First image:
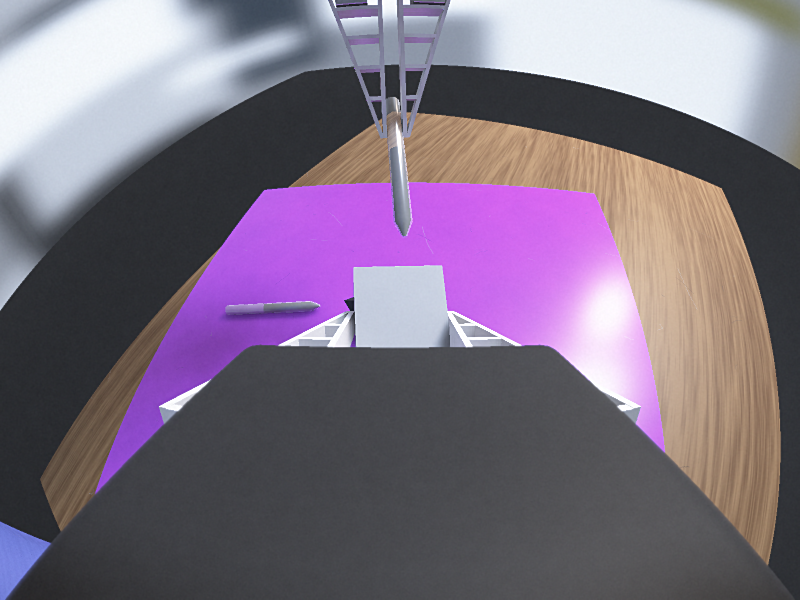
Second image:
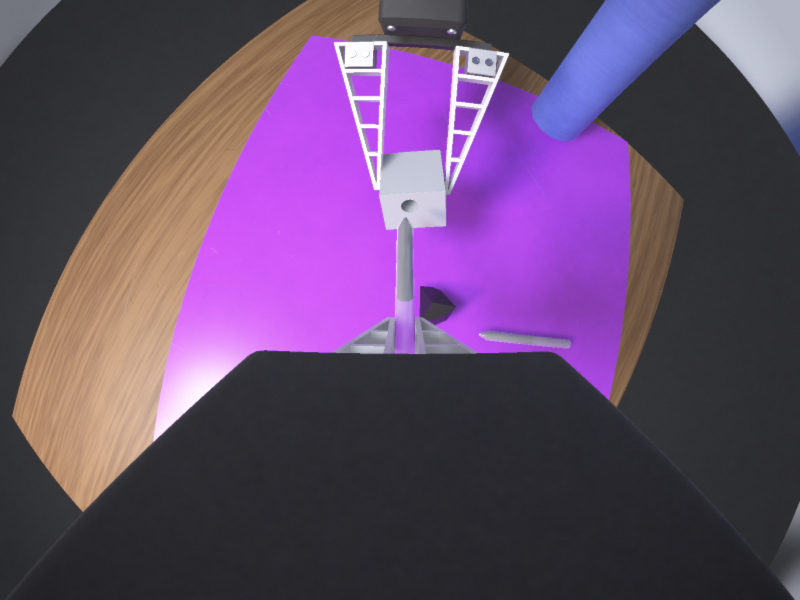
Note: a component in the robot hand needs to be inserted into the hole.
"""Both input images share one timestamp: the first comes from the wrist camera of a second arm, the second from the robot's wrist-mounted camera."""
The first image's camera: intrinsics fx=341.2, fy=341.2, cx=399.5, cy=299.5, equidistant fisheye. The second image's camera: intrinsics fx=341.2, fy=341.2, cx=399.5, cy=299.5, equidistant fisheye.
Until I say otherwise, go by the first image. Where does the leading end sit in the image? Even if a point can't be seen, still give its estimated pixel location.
(404,236)

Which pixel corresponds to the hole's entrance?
(400,274)

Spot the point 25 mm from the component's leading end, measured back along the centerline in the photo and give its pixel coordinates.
(400,192)

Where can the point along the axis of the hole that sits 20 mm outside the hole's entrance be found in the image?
(397,236)

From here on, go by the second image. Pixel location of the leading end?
(405,217)

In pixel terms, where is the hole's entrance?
(409,206)

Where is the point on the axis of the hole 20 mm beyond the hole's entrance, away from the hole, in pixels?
(410,229)

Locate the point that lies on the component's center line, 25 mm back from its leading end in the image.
(405,251)

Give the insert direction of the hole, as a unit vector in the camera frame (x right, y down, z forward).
[0.01, -0.85, 0.52]

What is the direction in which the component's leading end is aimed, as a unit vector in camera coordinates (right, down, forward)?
[0.01, -0.85, 0.53]

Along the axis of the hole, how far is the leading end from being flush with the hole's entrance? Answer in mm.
16.3 mm

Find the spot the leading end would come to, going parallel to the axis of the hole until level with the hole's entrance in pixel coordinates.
(405,198)

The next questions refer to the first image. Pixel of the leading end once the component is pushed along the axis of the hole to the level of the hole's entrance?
(407,269)

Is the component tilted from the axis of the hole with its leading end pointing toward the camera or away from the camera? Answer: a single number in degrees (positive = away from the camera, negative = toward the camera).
0

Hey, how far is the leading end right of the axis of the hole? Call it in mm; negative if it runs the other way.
3.2

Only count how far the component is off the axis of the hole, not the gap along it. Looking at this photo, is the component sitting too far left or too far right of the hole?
It's sitting too far right.

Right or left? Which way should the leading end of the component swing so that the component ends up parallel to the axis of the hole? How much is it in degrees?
0°

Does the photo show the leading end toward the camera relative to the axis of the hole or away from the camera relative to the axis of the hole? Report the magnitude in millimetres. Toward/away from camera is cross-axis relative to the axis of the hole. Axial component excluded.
toward, 5.9 mm

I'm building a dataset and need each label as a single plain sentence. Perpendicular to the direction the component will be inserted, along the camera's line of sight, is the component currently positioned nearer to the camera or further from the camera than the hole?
It is positioned nearer to the camera.
